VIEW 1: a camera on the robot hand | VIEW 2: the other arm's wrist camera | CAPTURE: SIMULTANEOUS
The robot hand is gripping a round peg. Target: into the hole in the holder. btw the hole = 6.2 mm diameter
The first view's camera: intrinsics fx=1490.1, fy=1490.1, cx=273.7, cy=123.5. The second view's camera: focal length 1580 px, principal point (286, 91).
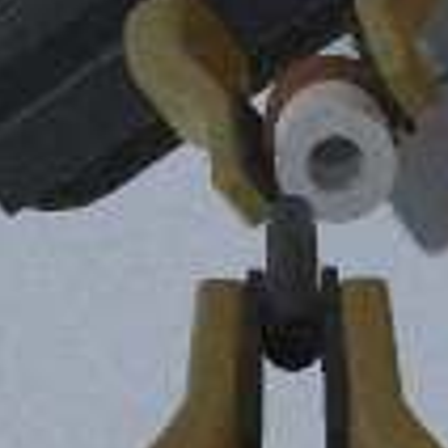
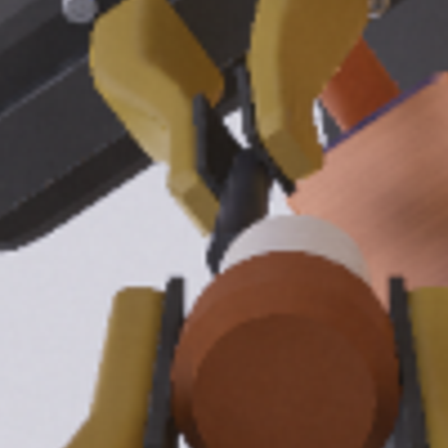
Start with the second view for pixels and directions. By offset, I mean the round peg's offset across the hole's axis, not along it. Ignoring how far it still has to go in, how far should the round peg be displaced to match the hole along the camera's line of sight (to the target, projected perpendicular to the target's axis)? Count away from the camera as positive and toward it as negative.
-1.0 mm
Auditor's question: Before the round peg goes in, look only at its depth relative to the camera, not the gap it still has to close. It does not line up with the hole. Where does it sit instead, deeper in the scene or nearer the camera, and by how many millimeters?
Deeper in the scene, 1.0 mm
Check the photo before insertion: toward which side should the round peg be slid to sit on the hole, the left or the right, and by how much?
The right, 5.5 mm
